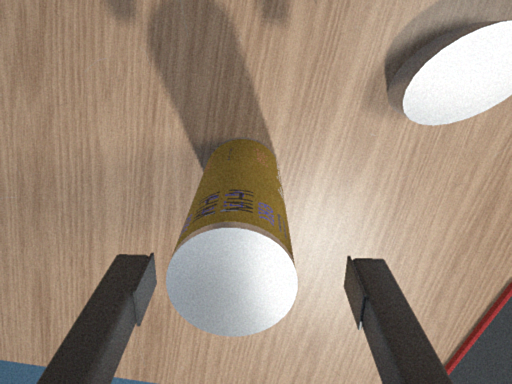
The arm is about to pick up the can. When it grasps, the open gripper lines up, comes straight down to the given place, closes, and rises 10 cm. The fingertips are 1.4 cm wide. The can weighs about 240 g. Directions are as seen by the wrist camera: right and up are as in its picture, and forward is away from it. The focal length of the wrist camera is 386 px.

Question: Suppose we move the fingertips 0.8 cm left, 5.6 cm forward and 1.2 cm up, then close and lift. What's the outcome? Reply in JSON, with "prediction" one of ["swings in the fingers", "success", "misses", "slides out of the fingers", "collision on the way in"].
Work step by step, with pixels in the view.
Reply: Open fingertips: (168, 224) and (305, 227)
Their height above the table: 8.3 cm
Way in: clear.
The fingers overlap it by 5.1 cm from their tips.
Width at the pads: 5.2 cm
Once gripped, the pads press on it head-on.
Weight: about 240 g
Center of mass: (238, 213), 0.1 cm horizontally from the middle of where it's gripped
The pads can hold that.
Answer: {"prediction": "success"}

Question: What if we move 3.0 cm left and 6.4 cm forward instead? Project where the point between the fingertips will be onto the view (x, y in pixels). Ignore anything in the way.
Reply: (197, 245)

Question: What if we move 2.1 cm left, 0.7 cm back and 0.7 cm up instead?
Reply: (191, 253)

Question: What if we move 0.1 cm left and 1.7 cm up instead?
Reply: (248, 223)

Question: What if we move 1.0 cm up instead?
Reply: (250, 243)

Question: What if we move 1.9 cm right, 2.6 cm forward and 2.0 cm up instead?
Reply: (293, 214)

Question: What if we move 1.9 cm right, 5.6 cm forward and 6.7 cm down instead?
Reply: (287, 375)

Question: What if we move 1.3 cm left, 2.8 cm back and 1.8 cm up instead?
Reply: (207, 228)
